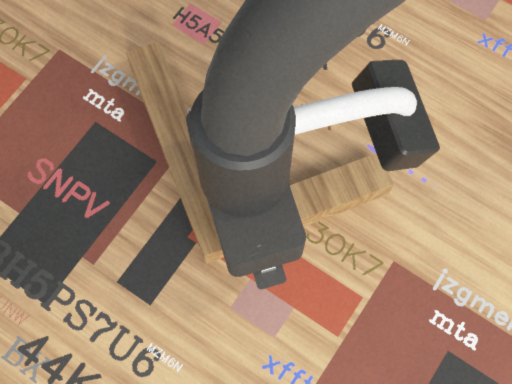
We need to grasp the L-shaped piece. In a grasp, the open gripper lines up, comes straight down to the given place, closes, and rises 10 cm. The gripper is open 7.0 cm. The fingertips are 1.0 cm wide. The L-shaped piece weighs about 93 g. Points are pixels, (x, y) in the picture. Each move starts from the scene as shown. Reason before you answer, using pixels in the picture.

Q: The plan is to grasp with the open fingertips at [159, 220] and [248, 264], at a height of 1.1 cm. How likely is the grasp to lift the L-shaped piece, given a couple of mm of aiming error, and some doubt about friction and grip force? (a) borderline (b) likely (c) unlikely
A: Way in: clear.
The fingers overlap it by 1.0 cm from their tips.
They meet a corner or a slope.
That's too steep for friction to hold.
Answer: c

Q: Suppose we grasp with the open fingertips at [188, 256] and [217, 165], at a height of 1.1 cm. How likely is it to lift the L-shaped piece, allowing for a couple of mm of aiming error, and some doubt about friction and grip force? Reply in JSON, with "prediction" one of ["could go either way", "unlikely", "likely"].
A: Way in: clear.
The fingers overlap it by 1.0 cm from their tips.
They meet a corner or a slope.
That's too steep for friction to hold.
Answer: {"prediction": "unlikely"}
